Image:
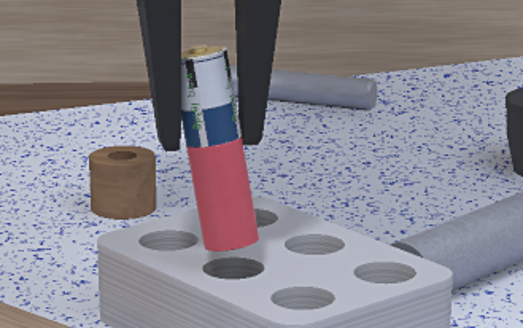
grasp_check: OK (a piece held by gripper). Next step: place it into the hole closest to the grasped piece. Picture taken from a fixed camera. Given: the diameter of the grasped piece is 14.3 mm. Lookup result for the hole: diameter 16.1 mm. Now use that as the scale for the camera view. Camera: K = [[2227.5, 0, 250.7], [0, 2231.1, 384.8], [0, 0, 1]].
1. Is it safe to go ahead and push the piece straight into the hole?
Not yet. Tilt the piece's top 9° to the right and 6° toward the viewer, pivoting on its tip. Then guide it straight in.
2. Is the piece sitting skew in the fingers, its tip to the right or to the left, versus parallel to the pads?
right
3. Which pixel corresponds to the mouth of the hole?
[233, 268]
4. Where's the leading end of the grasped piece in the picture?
[231, 244]
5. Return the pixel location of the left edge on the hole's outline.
[202, 268]
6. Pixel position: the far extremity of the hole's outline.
[233, 257]
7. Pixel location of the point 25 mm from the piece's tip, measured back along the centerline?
[215, 149]
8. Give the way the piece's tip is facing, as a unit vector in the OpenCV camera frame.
[0.16, 0.94, 0.29]
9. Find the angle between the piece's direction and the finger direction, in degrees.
11
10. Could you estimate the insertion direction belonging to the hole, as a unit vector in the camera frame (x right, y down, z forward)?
[0.01, 0.92, 0.40]
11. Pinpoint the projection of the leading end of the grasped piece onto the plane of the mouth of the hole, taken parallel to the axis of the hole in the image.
[232, 268]
